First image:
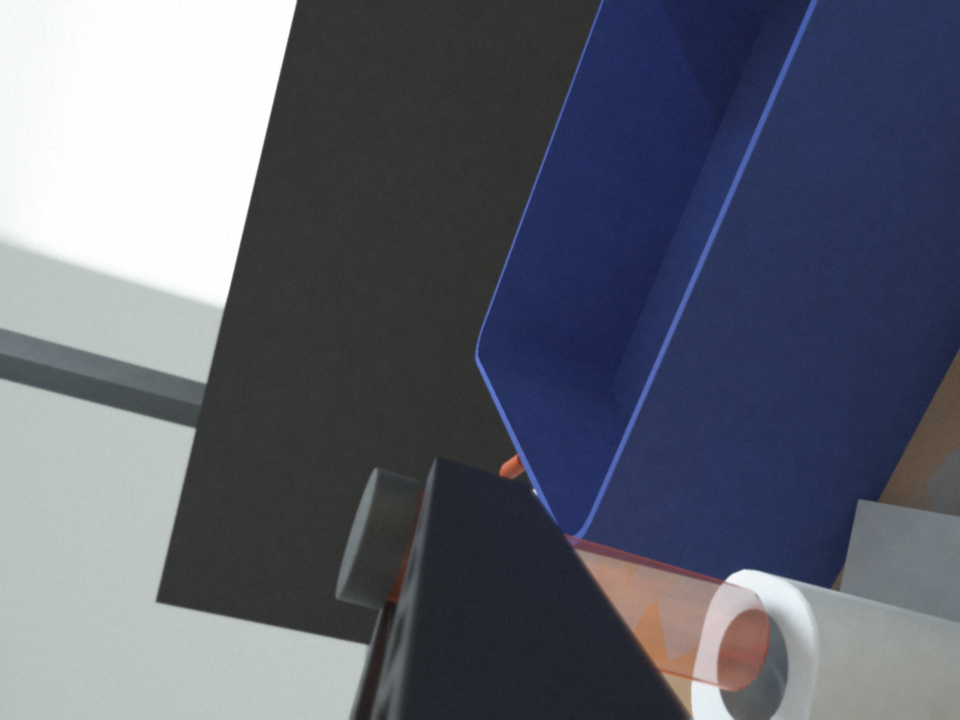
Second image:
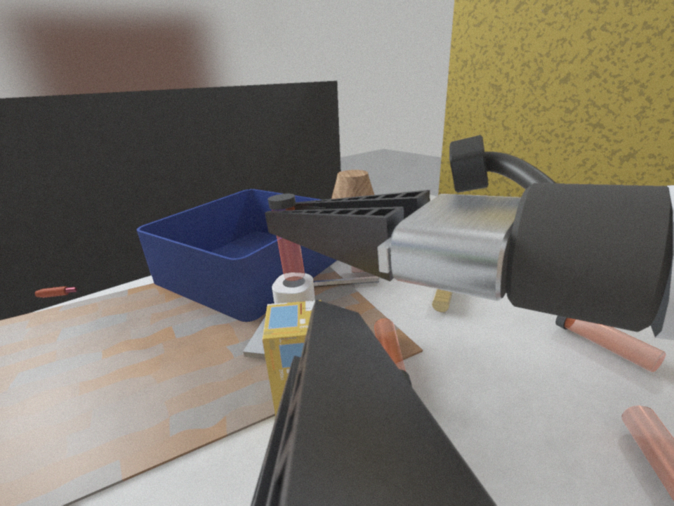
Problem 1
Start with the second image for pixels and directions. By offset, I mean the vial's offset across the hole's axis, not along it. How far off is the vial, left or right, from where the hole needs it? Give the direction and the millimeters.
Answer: 1.2 mm right
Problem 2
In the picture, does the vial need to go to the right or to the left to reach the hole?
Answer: It needs to go to the left.
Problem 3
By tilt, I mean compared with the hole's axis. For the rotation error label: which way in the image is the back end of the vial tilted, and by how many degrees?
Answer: Left, 3°
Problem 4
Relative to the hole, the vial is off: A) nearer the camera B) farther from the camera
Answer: B
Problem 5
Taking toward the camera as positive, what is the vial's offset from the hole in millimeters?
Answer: -4.1 mm
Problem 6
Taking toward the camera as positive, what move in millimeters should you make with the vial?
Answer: 4.1 mm
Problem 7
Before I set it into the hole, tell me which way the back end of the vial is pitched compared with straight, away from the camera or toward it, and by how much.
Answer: Away from the camera by 3°
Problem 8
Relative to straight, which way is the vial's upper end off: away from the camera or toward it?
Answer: Its upper end is off away from the camera.
